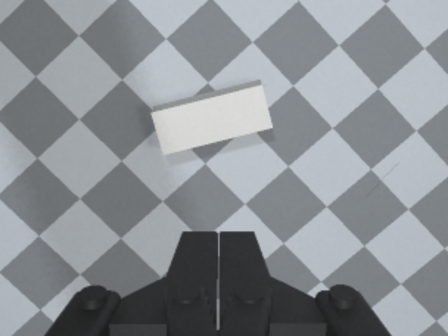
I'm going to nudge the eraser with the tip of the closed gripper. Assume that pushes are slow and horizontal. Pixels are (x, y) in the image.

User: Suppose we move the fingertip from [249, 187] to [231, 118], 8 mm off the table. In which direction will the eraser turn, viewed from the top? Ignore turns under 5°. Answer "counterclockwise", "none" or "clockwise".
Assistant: counterclockwise
